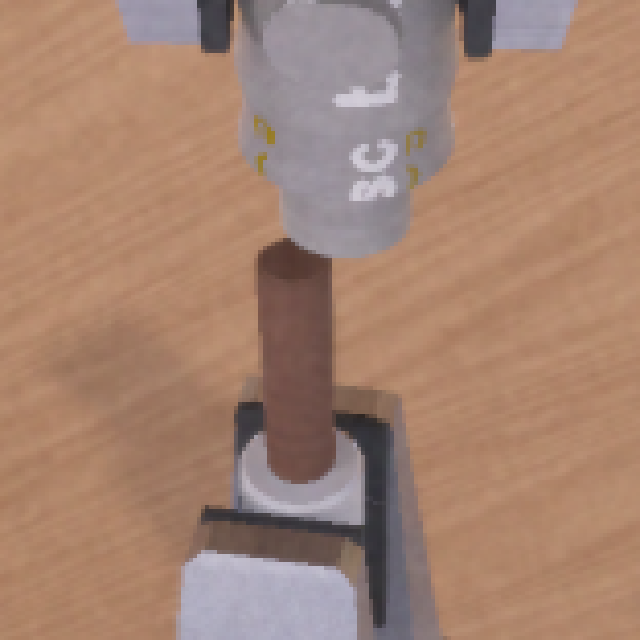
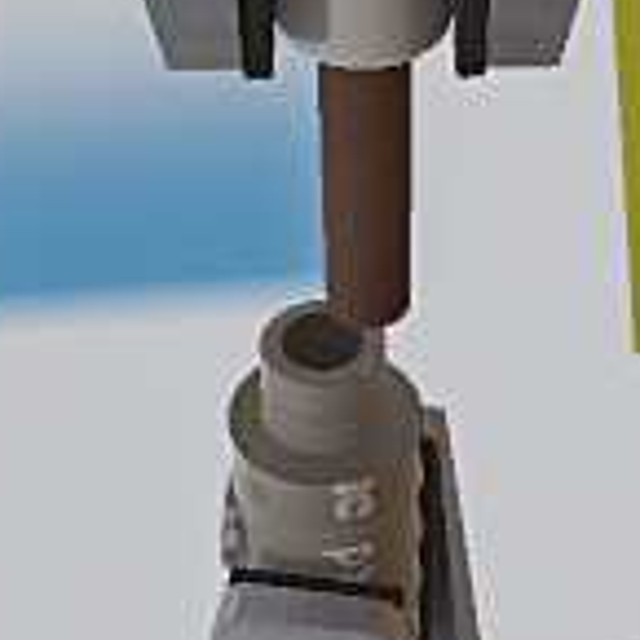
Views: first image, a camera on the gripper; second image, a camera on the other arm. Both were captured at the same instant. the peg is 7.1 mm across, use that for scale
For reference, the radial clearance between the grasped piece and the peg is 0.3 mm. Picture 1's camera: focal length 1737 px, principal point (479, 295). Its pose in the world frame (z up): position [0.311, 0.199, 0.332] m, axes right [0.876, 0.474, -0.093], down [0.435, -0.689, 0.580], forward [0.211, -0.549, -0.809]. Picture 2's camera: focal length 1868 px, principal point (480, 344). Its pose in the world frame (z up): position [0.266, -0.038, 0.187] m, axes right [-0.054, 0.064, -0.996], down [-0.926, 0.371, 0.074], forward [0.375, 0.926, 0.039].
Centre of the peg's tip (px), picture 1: (294, 258)
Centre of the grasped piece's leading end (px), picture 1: (346, 217)
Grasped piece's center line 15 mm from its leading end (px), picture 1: (347, 75)
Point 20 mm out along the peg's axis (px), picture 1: (287, 80)
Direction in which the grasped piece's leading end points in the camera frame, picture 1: [-0.06, 0.74, 0.67]
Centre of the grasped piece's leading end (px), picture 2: (322, 340)
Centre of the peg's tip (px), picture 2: (368, 305)
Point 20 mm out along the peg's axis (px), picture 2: (371, 470)
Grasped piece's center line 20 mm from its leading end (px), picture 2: (328, 491)
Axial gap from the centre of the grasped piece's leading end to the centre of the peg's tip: 9 mm
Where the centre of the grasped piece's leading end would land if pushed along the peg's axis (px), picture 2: (319, 261)
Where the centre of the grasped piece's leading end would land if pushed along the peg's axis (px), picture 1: (347, 295)
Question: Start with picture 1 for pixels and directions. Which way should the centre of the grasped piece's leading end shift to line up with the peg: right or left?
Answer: Left
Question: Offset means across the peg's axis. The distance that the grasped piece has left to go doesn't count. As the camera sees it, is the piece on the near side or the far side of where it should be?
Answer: the near side
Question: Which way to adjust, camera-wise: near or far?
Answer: Far.
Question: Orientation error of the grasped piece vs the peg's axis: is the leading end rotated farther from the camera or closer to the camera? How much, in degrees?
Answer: 0°
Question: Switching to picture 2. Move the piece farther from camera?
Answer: No
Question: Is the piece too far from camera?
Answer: Yes
